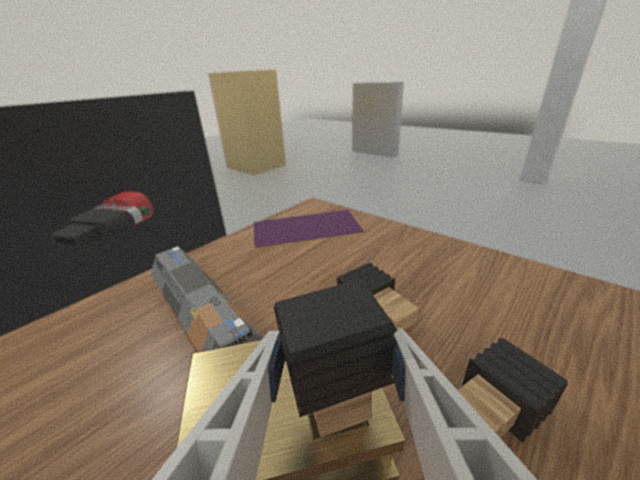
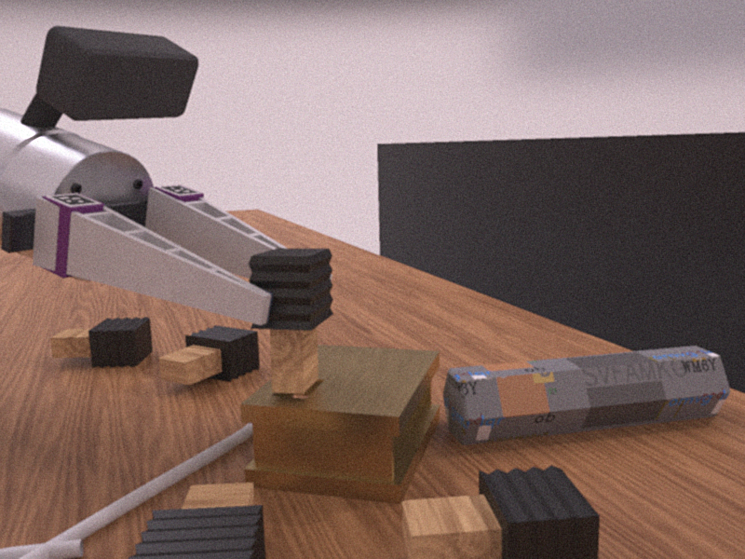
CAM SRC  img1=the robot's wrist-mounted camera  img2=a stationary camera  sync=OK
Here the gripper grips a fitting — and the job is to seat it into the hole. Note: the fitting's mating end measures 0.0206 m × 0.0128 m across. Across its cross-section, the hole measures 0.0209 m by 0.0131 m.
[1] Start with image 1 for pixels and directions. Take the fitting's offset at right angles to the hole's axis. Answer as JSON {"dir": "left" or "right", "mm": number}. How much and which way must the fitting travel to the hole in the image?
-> {"dir": "left", "mm": 2}
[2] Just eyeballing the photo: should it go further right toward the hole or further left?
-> It should go further left.
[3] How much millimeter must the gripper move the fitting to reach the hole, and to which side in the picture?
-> 2 mm to the left
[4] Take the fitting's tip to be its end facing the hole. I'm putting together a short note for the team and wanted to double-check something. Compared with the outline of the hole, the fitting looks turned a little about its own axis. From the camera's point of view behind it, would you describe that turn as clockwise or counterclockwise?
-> Counterclockwise
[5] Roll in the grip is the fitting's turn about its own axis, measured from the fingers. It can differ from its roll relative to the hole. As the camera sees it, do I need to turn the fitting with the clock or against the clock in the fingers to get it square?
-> with
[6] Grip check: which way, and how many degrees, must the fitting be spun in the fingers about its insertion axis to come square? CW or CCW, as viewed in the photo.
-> CW 18°
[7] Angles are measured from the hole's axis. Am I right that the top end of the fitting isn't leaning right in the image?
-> Yes
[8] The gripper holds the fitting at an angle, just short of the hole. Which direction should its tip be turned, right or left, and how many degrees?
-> Left, 3 degrees
